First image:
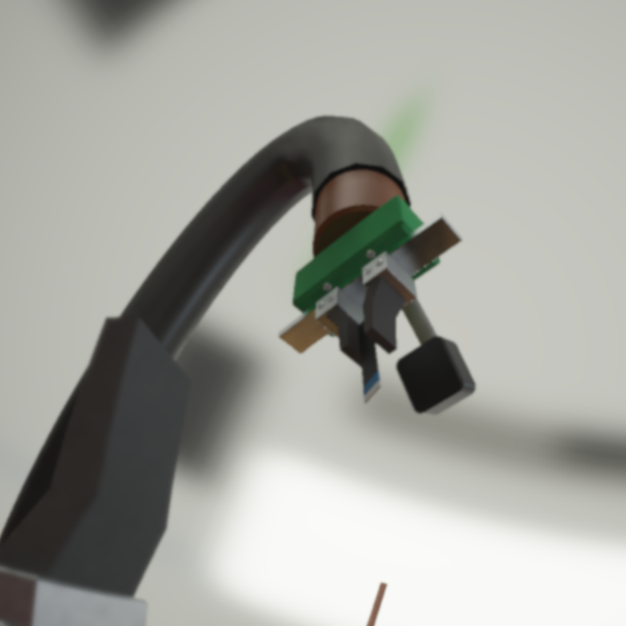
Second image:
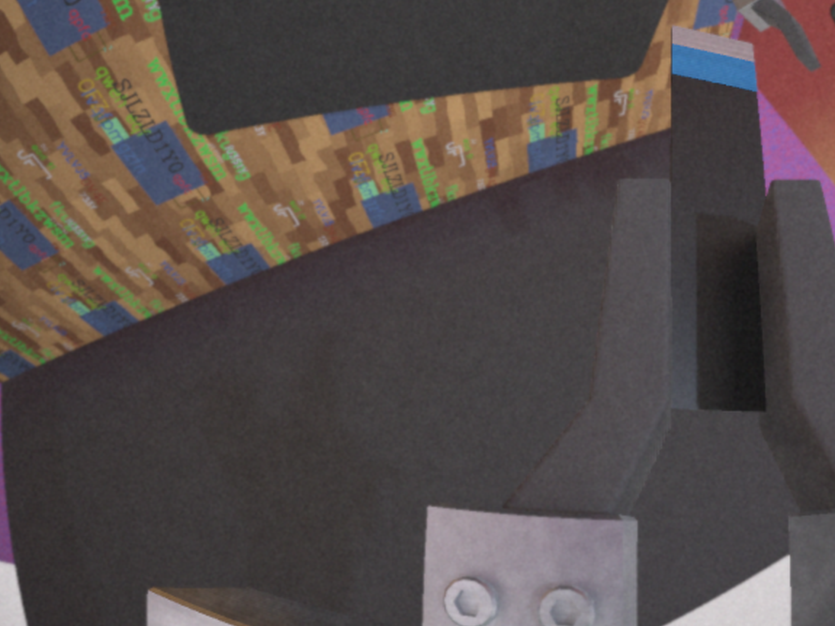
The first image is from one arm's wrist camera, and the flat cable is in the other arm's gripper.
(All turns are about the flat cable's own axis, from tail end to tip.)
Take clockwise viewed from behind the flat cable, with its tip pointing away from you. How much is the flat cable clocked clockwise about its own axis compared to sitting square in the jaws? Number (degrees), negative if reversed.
16
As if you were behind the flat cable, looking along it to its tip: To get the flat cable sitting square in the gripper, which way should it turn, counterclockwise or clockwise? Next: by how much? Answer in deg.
Counterclockwise, 16°
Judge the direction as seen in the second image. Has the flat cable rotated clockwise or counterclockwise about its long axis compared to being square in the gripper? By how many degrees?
Clockwise, 16°
